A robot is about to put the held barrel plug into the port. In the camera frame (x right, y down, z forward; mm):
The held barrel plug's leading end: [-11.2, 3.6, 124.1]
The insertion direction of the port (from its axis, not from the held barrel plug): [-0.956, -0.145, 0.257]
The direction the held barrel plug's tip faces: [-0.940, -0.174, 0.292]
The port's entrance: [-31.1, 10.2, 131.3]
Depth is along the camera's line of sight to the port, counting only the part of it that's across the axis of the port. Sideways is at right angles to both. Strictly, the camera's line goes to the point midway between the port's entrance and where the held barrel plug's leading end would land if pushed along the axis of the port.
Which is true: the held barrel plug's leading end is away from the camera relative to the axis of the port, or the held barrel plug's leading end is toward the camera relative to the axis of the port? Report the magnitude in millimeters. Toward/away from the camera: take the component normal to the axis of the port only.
2.9 mm toward

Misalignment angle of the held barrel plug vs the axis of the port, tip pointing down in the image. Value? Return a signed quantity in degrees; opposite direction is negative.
-2

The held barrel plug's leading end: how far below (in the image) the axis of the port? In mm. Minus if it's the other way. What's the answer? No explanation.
-9.3

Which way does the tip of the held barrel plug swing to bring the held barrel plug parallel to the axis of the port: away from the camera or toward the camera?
toward
